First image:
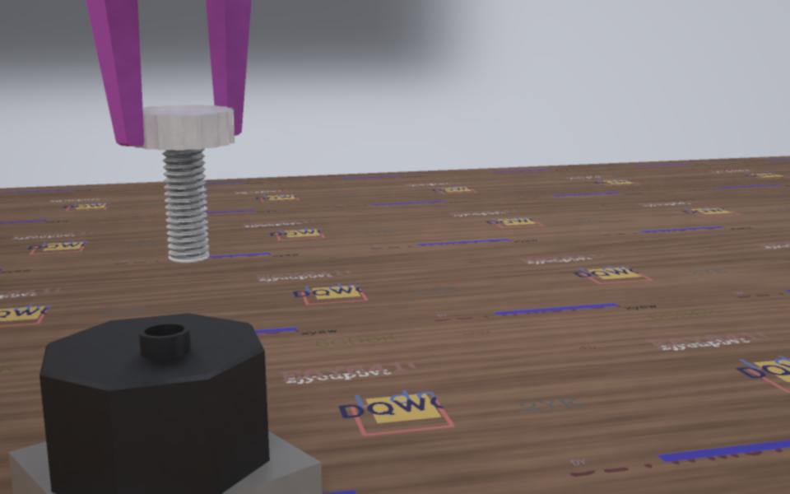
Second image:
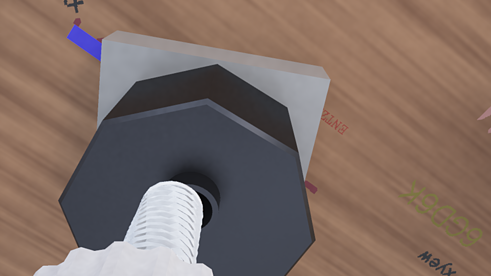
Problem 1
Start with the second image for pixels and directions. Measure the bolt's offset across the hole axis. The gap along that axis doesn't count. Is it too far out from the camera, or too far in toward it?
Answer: Too far in toward the camera, 16 mm.
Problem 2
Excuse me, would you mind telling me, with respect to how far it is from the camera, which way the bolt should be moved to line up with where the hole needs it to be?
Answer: Farther from the camera
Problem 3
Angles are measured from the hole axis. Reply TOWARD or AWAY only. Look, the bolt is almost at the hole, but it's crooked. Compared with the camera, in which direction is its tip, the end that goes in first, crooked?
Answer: AWAY
